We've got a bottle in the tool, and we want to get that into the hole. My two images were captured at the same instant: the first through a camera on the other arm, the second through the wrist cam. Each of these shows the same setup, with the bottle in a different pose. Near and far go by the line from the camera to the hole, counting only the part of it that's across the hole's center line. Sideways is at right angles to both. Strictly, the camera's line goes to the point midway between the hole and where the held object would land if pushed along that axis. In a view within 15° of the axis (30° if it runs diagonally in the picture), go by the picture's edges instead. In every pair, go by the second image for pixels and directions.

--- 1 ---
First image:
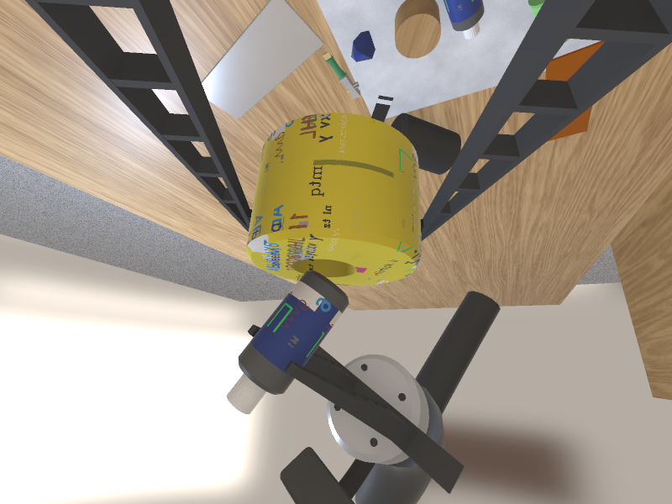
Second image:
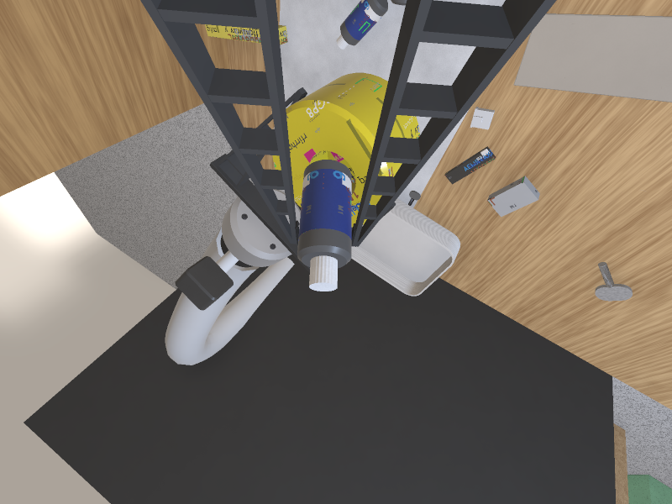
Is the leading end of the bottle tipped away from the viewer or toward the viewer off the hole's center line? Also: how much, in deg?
2.3° away

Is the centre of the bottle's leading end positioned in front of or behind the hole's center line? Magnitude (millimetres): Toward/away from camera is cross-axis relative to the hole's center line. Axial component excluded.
5 mm in front
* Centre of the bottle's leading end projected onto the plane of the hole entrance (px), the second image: [333, 167]
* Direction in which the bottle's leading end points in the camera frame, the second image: [0.02, -0.91, 0.42]
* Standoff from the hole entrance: 6 mm

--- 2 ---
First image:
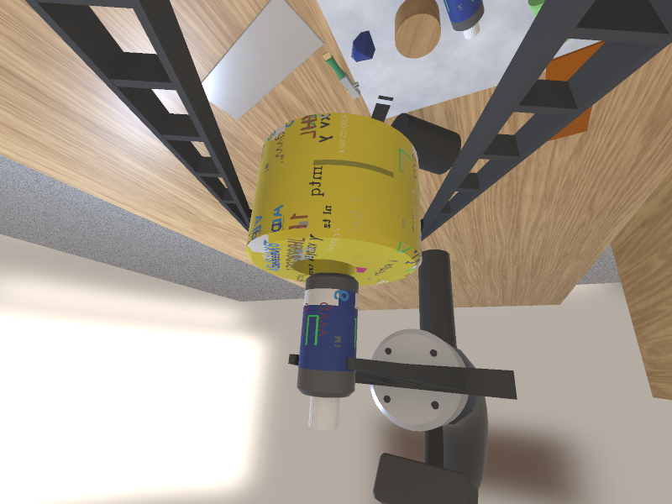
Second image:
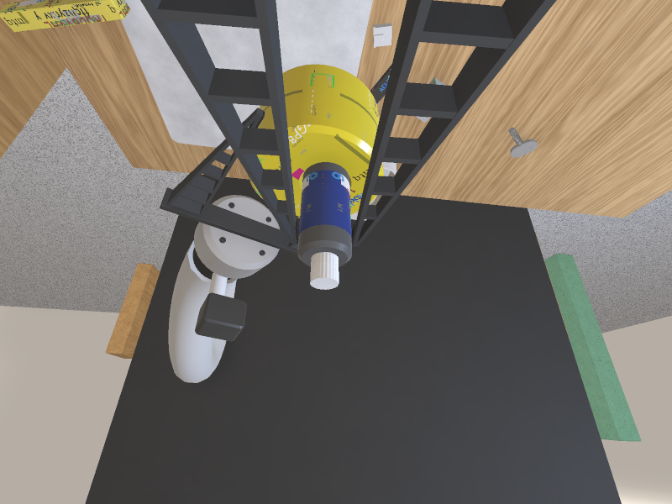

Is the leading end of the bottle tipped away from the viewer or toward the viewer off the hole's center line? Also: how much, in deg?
1.9° away

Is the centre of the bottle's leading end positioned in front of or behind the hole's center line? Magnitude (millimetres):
8 mm in front
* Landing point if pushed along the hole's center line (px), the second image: [326, 174]
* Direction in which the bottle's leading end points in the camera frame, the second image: [0.00, -0.86, 0.51]
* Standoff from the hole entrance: 2 mm
